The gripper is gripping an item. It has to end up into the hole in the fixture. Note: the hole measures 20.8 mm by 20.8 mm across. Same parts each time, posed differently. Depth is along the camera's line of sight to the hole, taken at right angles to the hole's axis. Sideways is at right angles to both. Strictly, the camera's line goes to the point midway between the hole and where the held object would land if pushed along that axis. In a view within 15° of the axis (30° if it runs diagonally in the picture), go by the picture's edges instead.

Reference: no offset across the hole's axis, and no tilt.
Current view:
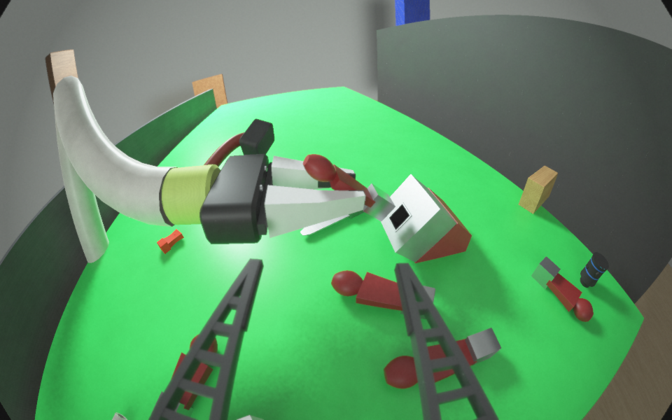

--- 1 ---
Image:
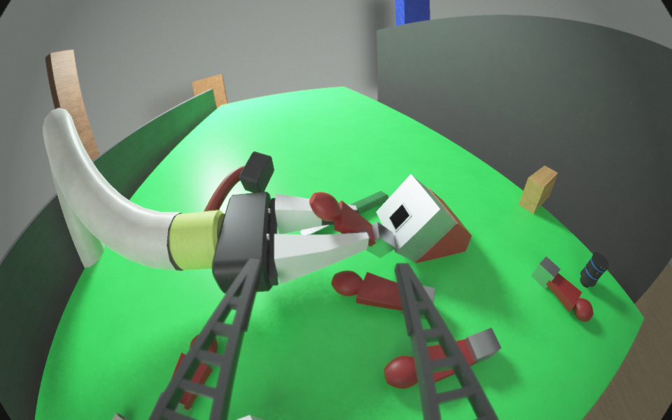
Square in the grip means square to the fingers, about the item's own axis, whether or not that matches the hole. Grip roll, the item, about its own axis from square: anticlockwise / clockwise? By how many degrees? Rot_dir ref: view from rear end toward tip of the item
11 degrees clockwise

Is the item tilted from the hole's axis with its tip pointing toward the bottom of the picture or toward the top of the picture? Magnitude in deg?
4 degrees down

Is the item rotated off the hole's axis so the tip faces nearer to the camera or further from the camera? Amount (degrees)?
2 degrees nearer

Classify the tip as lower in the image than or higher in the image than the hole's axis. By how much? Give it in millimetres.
31.0 mm lower

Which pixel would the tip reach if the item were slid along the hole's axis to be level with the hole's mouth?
(387, 245)

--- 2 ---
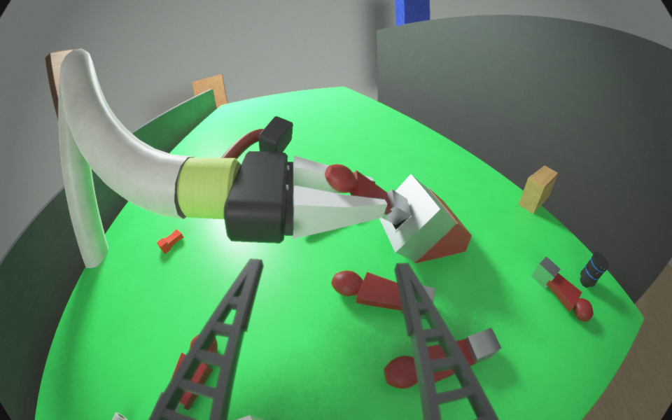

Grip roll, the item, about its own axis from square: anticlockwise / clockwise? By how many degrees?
19 degrees clockwise

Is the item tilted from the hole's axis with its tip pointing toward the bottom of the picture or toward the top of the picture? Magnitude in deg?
3 degrees up

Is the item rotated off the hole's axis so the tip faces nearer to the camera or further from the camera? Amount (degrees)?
2 degrees further

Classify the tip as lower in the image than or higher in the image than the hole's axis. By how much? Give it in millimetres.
5.5 mm higher

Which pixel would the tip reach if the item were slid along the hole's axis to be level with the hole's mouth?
(402, 212)

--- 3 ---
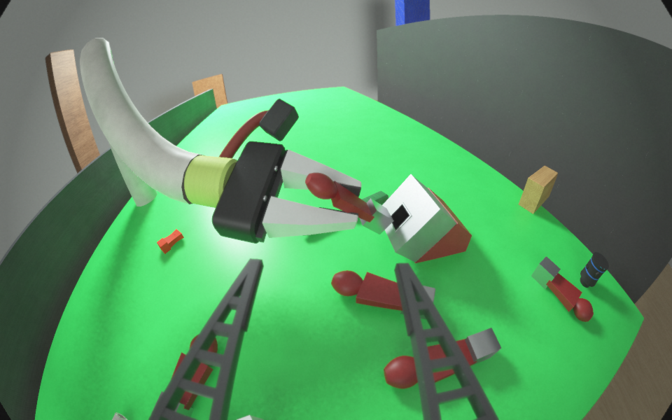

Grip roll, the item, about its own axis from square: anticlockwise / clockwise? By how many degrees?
29 degrees anticlockwise

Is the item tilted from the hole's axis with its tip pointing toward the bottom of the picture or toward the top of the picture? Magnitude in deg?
0 degrees

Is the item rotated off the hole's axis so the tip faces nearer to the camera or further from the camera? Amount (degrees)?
1 degree further

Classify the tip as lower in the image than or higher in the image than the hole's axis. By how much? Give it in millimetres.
12.2 mm lower

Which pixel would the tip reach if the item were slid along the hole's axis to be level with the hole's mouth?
(390, 225)

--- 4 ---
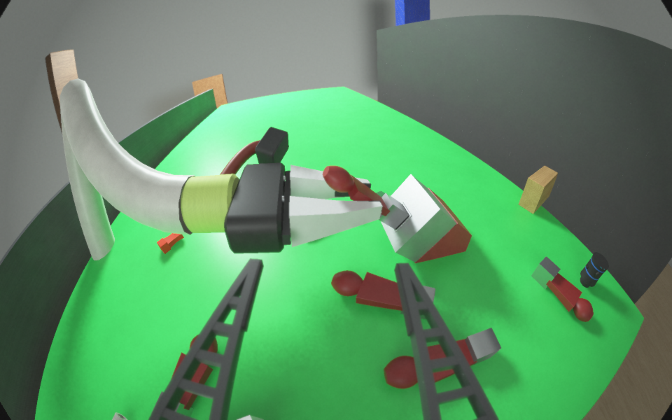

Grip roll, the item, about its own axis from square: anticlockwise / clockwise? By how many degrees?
0 degrees

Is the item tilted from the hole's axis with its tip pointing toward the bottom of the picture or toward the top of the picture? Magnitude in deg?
0 degrees

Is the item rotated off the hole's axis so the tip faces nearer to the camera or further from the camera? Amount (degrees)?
0 degrees

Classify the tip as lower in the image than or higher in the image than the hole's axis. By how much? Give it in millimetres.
0.1 mm higher

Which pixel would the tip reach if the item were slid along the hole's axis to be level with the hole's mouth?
(399, 216)

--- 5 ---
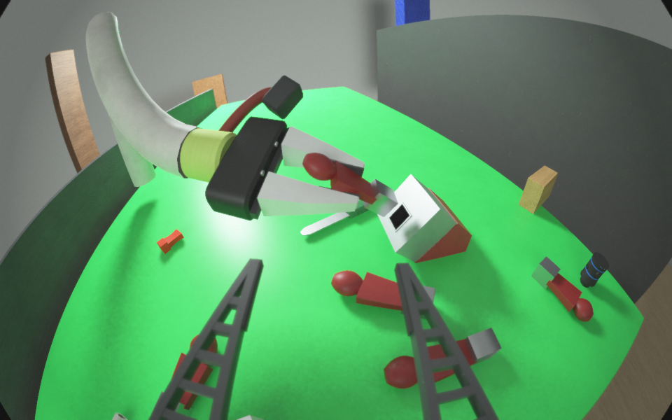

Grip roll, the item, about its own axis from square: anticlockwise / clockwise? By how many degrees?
22 degrees anticlockwise

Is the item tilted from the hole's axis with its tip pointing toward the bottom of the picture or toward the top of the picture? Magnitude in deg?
4 degrees up

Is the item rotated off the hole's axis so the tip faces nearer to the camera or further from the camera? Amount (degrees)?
2 degrees nearer

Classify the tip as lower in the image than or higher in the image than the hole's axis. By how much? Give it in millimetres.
5.7 mm higher

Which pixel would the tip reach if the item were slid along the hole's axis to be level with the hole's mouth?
(403, 212)
